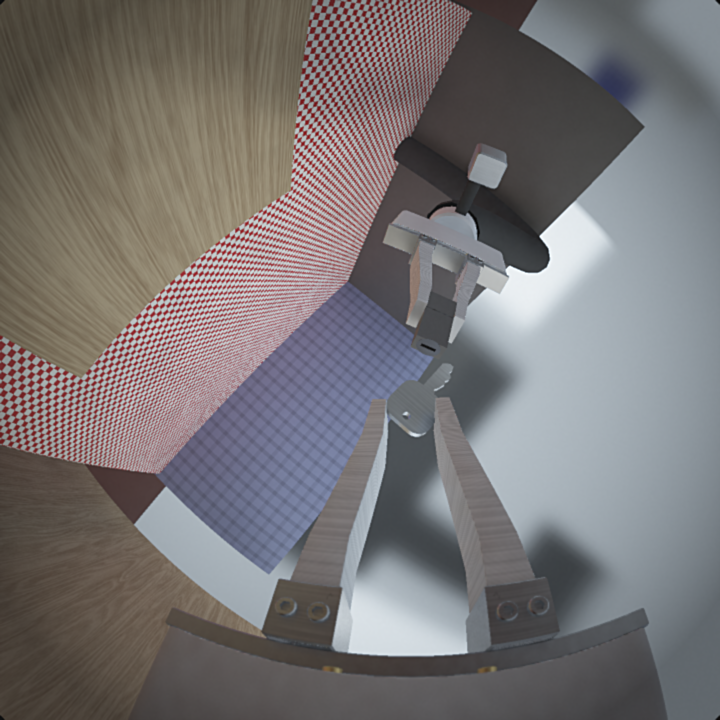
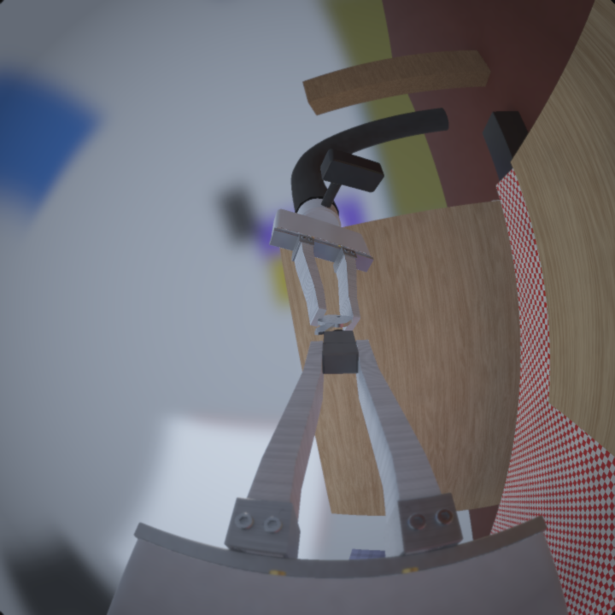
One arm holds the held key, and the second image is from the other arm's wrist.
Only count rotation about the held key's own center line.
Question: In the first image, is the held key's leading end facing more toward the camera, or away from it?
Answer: Away
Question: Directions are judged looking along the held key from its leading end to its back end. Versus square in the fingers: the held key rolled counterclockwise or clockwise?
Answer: Counterclockwise
